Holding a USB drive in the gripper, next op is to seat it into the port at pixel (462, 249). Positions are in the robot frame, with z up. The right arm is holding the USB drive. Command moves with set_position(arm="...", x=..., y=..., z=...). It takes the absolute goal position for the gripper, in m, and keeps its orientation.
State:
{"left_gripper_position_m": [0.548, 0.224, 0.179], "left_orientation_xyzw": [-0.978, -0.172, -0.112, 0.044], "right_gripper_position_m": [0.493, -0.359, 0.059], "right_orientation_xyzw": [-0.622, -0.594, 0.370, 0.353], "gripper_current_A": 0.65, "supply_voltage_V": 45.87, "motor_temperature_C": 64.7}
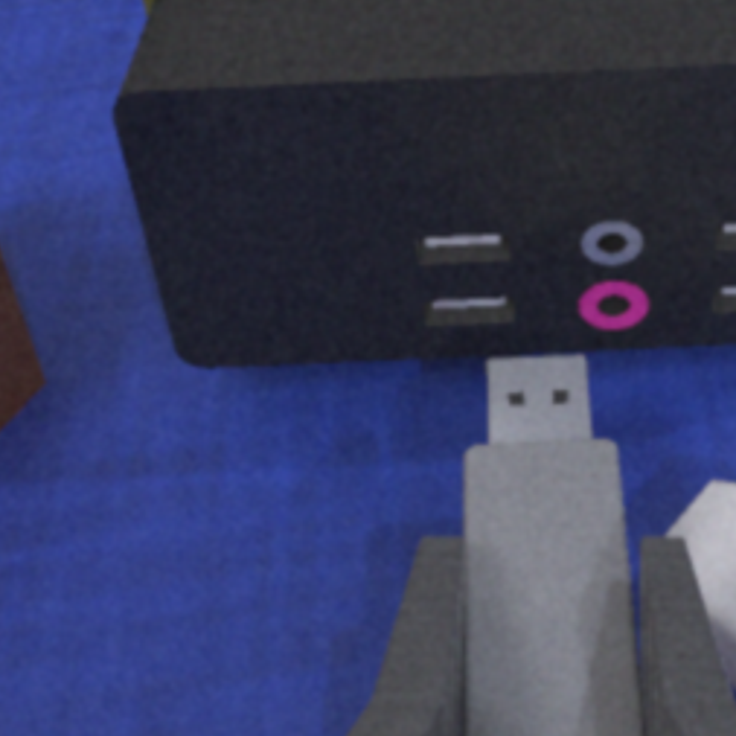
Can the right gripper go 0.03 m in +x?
set_position(arm="right", x=0.523, y=-0.359, z=0.059)
